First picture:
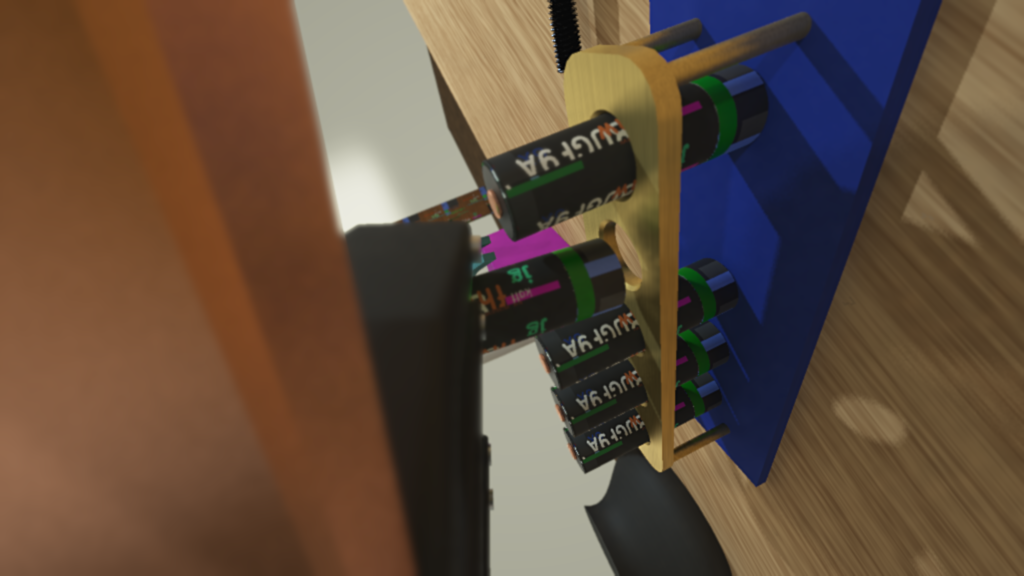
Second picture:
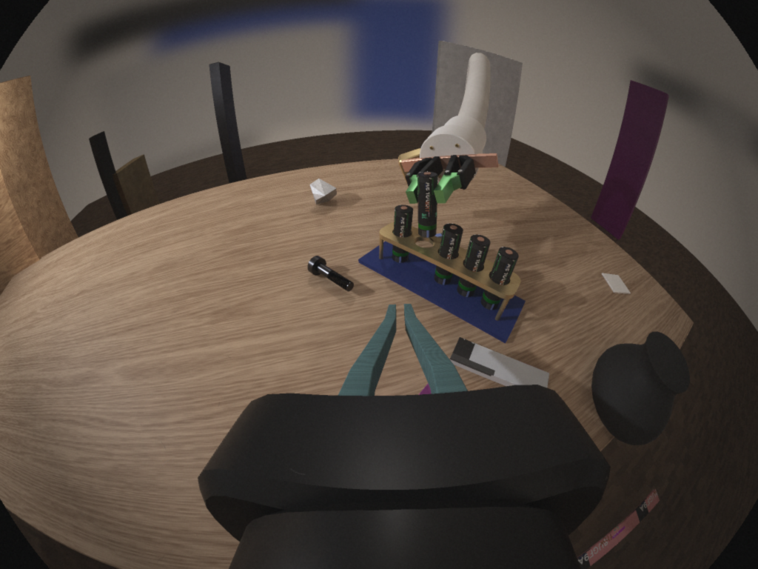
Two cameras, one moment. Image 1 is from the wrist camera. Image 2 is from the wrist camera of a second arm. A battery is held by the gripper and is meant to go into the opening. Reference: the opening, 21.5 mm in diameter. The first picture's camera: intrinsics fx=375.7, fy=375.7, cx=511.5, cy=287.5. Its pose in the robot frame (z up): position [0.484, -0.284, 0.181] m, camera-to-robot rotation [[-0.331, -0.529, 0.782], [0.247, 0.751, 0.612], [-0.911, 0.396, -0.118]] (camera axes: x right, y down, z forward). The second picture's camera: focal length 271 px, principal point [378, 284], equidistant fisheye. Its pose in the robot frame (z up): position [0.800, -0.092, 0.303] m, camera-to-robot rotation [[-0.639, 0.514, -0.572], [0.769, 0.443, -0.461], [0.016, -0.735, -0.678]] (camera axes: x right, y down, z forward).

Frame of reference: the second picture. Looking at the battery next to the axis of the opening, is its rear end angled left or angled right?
Left

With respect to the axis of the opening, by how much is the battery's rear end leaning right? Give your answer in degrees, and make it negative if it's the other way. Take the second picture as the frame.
-6

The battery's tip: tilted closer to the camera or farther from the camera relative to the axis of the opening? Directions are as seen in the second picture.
Closer

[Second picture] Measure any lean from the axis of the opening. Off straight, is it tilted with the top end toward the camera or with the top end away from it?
Top away

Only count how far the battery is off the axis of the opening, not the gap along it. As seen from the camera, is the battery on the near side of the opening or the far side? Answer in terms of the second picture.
far

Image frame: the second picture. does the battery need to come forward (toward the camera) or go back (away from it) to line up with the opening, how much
forward, 7 mm
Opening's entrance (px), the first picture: [618, 255]
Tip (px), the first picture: [606, 272]
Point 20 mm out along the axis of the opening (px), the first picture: [560, 281]
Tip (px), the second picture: [427, 233]
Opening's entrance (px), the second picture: [424, 241]
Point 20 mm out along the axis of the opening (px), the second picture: [426, 226]
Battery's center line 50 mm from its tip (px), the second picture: [427, 192]
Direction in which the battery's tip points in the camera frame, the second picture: [0.08, 0.77, 0.63]
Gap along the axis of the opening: 8 mm
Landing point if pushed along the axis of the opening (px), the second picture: [426, 239]
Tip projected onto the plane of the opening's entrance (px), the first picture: [630, 262]

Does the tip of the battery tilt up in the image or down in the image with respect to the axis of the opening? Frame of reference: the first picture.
Down

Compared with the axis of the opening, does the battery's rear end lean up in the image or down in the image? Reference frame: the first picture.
Up
